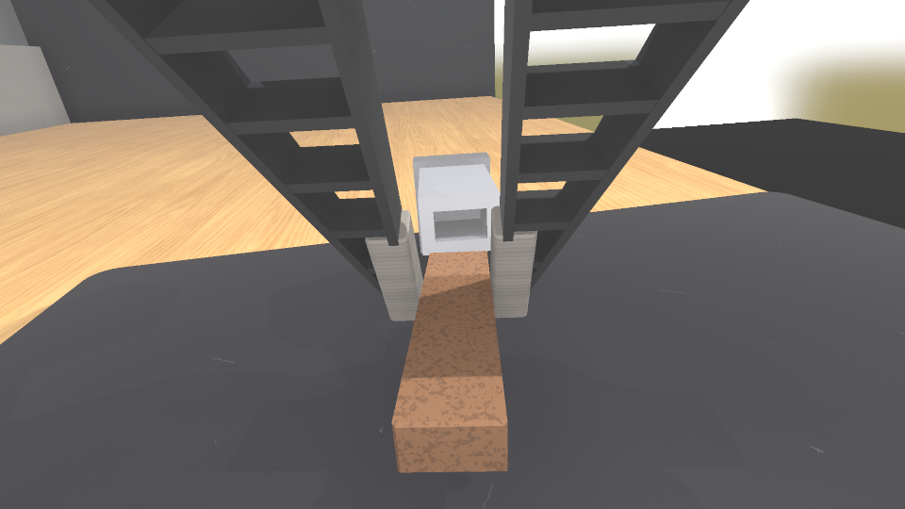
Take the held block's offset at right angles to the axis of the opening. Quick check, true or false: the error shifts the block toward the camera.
False
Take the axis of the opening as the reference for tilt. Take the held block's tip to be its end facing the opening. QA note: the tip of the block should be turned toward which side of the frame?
Left
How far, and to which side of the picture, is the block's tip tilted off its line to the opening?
4.5° to the right
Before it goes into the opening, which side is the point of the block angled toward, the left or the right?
It's angled toward the right.
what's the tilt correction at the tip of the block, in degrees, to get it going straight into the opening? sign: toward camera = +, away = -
+3.7°
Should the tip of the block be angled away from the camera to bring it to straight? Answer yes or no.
no
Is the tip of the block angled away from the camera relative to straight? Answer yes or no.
yes
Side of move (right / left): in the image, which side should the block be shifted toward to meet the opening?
Right
